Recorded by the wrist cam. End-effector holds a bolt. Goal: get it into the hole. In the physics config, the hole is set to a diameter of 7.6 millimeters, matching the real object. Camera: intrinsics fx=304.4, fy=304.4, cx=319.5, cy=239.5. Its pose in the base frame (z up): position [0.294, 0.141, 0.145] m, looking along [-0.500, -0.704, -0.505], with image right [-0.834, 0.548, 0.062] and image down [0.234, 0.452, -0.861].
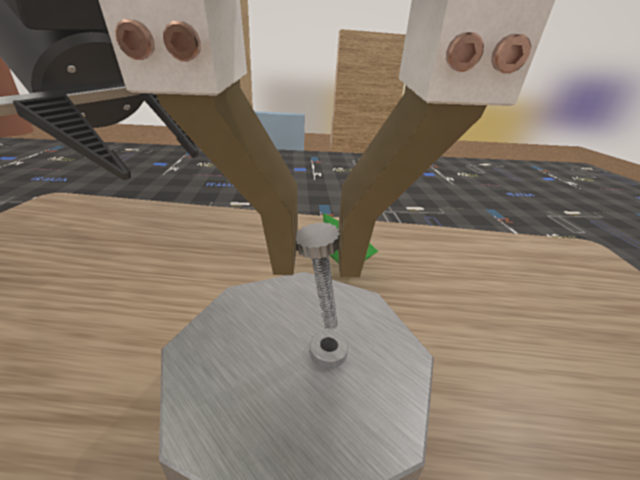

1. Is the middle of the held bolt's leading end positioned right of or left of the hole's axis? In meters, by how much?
Left, 0.0003 m
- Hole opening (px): (329, 344)
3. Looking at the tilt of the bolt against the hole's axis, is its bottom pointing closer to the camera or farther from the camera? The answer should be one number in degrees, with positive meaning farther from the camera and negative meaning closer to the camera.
5
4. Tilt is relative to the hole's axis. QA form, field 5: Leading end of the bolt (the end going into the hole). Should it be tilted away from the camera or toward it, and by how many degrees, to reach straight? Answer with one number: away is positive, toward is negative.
-5°
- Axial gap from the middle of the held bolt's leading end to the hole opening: 0.0096 m
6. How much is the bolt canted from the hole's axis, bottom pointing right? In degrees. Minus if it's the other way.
10
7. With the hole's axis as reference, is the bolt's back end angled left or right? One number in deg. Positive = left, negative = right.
10
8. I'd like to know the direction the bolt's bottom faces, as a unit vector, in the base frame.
[-0.18, 0.05, -0.98]
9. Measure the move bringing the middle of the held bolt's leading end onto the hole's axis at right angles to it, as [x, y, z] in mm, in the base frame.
[0.5, 1.1, 0.0]
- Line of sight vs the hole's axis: 41°
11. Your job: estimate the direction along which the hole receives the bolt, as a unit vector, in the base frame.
[0.00, 0.00, -1.00]
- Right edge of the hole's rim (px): (338, 345)
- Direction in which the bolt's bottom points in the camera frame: [0.12, 0.82, 0.55]
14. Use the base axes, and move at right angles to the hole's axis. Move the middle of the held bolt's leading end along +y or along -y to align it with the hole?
+y
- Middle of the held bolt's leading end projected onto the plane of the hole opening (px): (328, 342)
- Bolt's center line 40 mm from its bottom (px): (317, 240)
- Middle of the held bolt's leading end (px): (330, 325)
